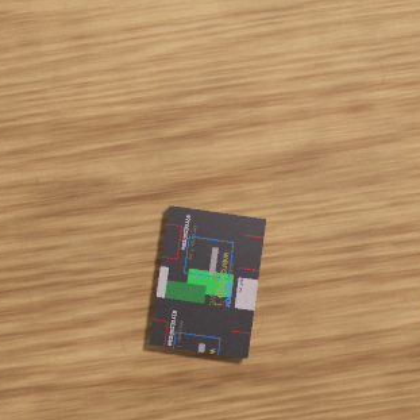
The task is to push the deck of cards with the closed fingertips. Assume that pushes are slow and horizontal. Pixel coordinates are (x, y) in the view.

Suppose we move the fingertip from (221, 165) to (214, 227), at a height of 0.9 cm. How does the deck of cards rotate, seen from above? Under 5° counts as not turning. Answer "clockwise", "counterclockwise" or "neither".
neither

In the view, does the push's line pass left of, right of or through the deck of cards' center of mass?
Through it
